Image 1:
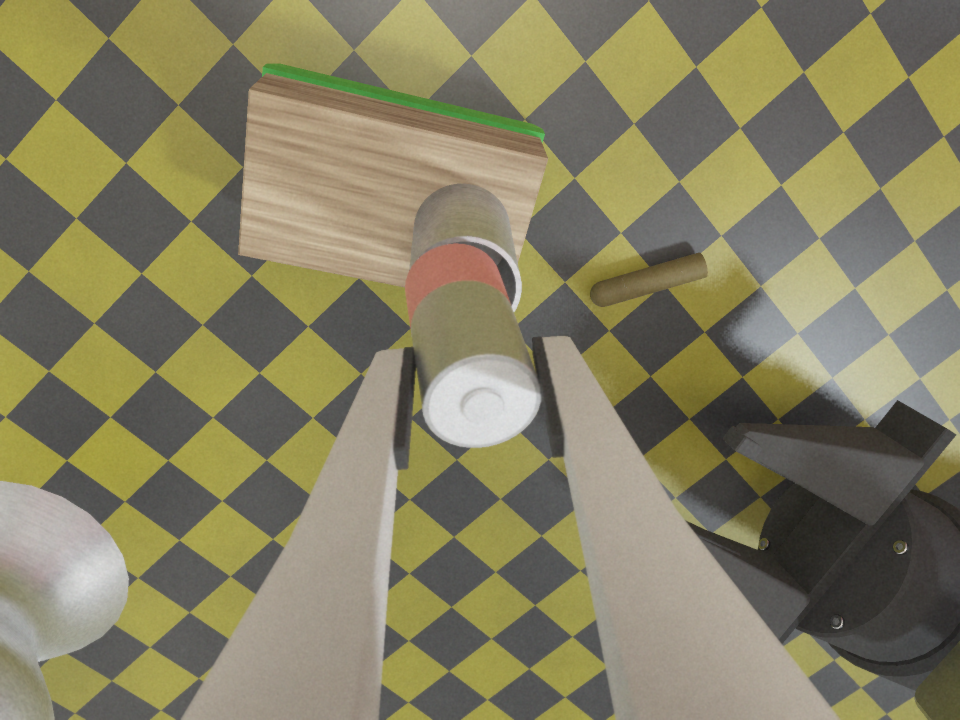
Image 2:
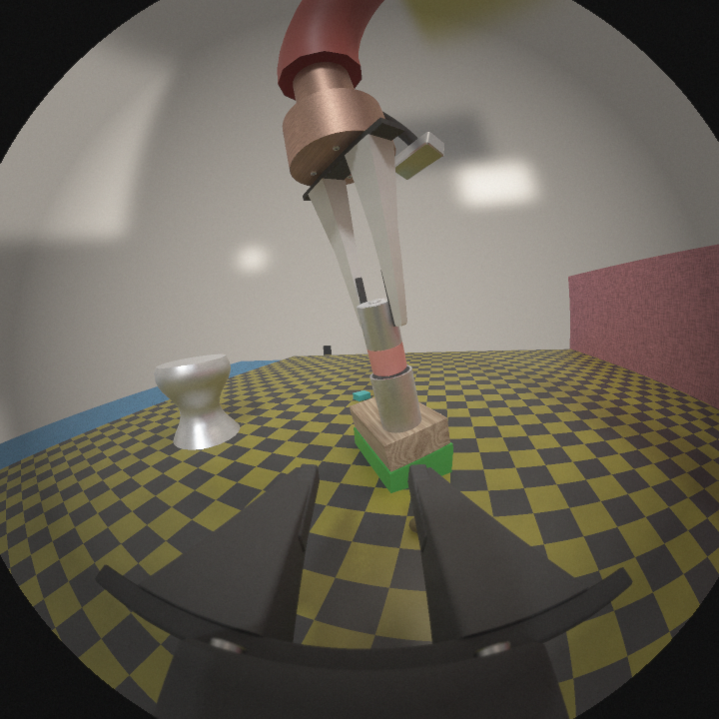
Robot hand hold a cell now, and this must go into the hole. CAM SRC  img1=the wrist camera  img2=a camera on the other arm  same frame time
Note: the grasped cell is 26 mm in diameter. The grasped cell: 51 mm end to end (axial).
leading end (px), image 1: [453, 286]
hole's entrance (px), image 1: [464, 289]
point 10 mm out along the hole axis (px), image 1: [465, 306]
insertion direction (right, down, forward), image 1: [-0.04, -0.54, 0.84]
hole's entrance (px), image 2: [390, 371]
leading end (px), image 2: [389, 368]
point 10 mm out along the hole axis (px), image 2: [387, 358]
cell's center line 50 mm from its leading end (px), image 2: [374, 302]
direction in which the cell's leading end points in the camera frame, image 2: [0.23, 0.91, 0.36]
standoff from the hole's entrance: 1.8 mm
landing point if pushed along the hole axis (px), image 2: [390, 370]
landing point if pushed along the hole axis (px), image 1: [452, 283]
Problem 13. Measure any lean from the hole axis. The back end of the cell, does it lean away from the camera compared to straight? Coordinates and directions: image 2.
No
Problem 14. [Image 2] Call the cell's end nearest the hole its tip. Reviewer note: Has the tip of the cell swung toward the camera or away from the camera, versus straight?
The tip has swung 8° away from the camera.
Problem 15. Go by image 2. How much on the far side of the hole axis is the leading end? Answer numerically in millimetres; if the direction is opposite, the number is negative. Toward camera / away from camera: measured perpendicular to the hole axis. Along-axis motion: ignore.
3.7
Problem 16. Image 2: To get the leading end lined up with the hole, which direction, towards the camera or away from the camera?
towards
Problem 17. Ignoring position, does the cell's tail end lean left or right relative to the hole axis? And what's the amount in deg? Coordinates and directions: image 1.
right, 7 deg
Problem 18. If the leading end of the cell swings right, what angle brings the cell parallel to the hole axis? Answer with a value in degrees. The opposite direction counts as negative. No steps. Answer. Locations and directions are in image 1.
7
